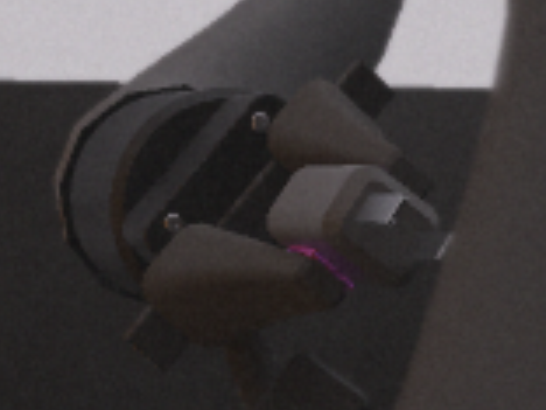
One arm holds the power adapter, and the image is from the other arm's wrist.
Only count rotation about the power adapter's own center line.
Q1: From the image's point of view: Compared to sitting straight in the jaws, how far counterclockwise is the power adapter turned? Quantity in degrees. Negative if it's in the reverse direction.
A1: 6

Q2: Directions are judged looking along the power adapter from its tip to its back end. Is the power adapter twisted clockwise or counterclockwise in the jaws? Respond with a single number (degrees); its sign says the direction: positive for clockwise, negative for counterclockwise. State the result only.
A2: -6
